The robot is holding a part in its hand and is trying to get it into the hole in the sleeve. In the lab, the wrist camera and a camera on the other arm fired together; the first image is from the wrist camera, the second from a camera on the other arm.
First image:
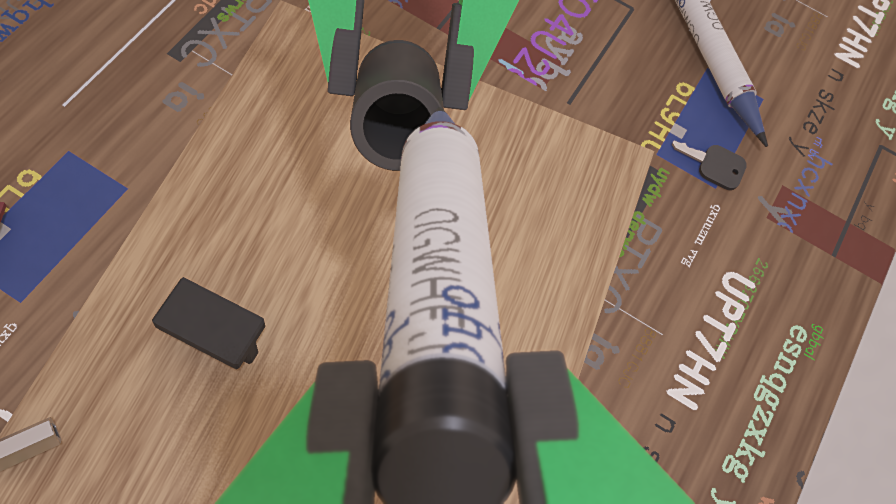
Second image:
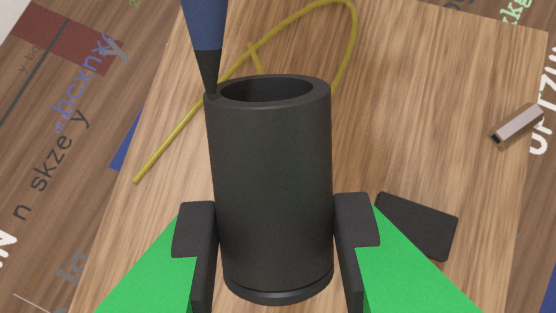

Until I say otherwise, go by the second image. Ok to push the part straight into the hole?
No. Tilt the part's rear end 2.0° left, pivoting on its leading end. Shift the part 11.3 mm right and 6.0 mm away from the camera. Then slide it straight in.
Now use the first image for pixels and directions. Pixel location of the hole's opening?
[398, 127]
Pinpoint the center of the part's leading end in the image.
[439, 110]
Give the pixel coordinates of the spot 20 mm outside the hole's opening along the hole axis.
[397, 153]
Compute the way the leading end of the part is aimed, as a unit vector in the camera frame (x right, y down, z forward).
[-0.01, -0.47, 0.88]
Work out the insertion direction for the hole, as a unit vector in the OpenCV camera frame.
[-0.05, -0.47, 0.88]
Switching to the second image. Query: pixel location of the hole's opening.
[266, 88]
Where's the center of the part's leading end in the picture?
[211, 93]
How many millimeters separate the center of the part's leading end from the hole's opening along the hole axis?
1.5 mm
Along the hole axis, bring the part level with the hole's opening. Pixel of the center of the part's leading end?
[211, 100]
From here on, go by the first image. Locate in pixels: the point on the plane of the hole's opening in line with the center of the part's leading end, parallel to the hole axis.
[439, 108]
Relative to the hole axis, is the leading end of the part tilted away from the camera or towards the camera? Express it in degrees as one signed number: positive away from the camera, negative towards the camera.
-0.2
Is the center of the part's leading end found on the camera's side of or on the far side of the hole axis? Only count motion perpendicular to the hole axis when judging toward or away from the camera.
Camera's side
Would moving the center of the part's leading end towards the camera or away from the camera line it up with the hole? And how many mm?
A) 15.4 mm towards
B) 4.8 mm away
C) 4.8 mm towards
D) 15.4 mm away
B
